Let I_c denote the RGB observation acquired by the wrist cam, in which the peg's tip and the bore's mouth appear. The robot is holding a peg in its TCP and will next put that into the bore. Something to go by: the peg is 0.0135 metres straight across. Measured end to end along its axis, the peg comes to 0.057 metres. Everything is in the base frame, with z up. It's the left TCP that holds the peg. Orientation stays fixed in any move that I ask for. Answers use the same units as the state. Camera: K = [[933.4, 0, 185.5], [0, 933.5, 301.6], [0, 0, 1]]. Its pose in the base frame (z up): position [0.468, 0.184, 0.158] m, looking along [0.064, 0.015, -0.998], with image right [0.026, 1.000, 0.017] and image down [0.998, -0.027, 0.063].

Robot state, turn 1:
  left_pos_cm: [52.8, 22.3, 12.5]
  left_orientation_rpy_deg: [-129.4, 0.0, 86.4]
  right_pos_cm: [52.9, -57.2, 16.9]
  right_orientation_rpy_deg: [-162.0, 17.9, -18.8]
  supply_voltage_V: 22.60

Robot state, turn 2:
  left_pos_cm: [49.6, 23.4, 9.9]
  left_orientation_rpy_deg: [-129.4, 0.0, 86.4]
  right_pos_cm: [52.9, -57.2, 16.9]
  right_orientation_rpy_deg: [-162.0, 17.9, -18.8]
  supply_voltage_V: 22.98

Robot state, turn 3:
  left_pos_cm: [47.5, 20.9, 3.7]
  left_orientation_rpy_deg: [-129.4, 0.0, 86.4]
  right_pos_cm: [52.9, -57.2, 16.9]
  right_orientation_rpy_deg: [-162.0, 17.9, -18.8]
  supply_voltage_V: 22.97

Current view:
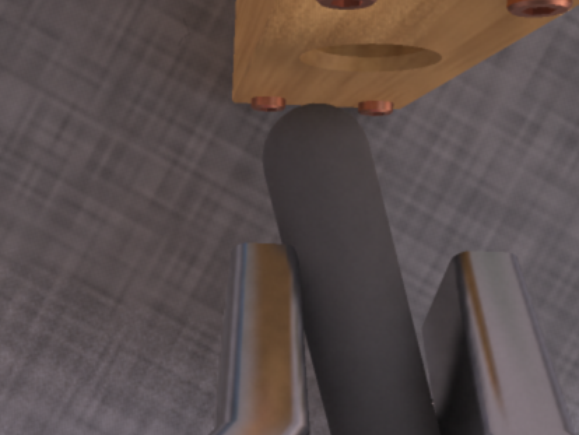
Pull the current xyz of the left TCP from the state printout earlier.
[47.5, 20.9, 3.7]

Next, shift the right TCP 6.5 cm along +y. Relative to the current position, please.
[0.0, 6.5, 0.0]
